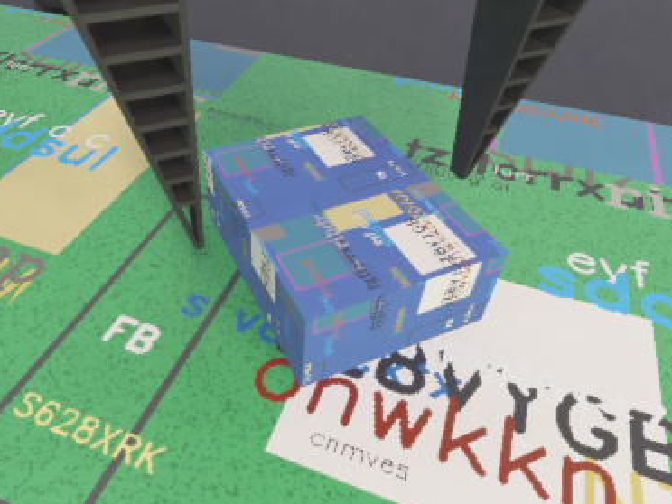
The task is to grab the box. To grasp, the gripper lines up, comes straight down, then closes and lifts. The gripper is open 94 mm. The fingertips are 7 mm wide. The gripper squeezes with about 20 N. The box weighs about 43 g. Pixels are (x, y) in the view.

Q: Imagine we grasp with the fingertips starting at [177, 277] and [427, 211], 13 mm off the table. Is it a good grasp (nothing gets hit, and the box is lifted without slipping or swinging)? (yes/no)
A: yes
